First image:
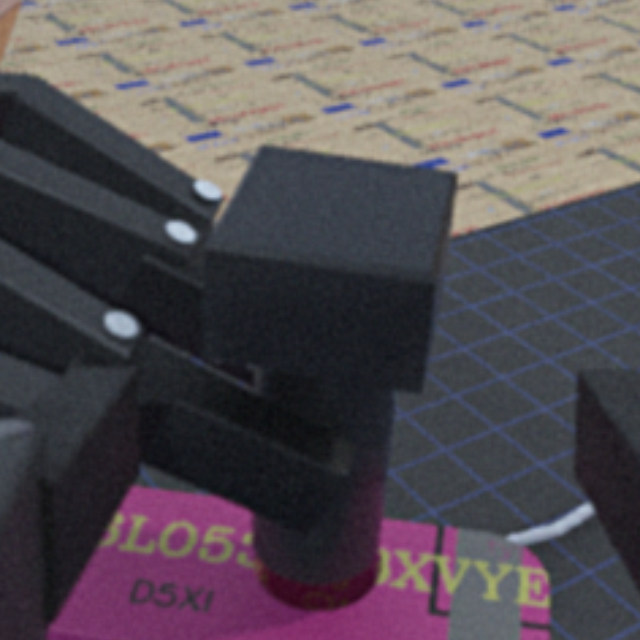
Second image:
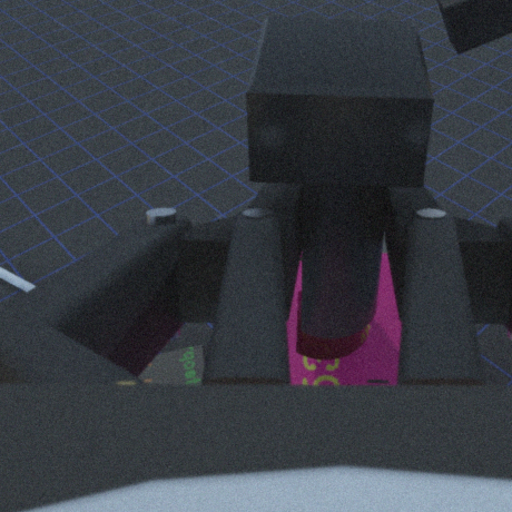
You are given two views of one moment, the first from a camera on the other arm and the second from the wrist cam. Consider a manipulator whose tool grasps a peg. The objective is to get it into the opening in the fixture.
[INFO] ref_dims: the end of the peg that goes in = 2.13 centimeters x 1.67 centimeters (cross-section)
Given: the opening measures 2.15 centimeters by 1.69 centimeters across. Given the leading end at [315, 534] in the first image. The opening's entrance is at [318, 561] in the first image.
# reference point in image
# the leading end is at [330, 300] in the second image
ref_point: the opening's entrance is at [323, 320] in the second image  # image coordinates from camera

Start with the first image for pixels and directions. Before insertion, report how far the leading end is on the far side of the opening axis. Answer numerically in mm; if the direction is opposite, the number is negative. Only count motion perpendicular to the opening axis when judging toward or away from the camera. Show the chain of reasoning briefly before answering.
The first image: leading end at [315, 534], opening at [318, 561]
The second image: leading end at [330, 300], opening at [323, 320]
Let g be the gap along the axis, d the offset away from the first image's camera, and s the offset to the right in the first image
s ≈ -0.6 mm
In the first image it looks 4.2 mm out along the axis: 0.68 g + 0.73 d = 4.2
In the second image it looks 1.0 mm across the axis (right is positive): -0.98 d - 0.2 s = 1.0
Solving: g = 7.1 mm, d = -0.9 mm
Final answer: -0.9

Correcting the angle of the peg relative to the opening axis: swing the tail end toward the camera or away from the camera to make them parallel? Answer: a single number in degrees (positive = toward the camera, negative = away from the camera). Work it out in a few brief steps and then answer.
If it were straight, the peg would be seen about 44° from end-on
It's seen about 45° from end-on
Its tail end leans 45 - 44 = 1° away from the camera, so its leading end points toward the camera
Final answer: 1

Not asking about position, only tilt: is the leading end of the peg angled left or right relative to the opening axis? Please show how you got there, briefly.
Leading end at [315, 534]
50 mm back along its center line: [334, 276]
If it were straight, that would be at [323, 279]
The difference has a component of 11.3 px right
At about 7.15 px/mm, that's 11.3 / 7.15 = 1.6 mm
Its tail end leans asin(1.6 / 50) = 2° that way, so its leading end points left
Final answer: Left

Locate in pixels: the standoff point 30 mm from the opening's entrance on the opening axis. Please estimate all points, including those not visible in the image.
[322, 423]

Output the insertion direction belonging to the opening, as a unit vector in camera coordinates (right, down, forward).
[-0.04, 0.83, 0.55]

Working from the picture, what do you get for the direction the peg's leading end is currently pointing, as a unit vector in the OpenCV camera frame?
[-0.07, 0.84, 0.54]

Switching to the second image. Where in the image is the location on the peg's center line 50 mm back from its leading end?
[338, 108]

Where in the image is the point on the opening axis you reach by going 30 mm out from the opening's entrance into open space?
[330, 222]

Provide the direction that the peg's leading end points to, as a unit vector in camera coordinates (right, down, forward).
[-0.04, 0.85, 0.52]

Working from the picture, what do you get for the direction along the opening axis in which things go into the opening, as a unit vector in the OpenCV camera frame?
[-0.07, 0.84, 0.54]

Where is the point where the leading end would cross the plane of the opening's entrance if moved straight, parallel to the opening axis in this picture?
[328, 322]

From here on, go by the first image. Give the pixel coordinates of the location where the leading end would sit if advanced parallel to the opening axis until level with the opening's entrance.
[314, 565]

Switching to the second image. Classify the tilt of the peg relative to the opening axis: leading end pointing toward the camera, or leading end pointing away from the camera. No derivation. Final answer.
Toward

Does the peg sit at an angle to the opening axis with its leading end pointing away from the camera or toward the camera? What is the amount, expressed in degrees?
Toward, 2 degrees
